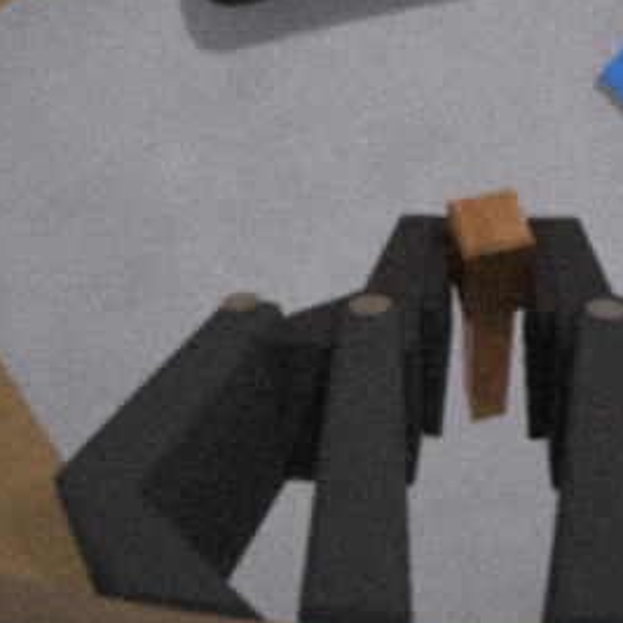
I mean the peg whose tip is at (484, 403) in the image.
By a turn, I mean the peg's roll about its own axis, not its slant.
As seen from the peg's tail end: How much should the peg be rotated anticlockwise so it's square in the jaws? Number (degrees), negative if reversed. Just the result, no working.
-15.8
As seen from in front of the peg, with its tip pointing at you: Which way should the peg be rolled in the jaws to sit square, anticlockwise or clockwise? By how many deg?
Anticlockwise, 15.8°
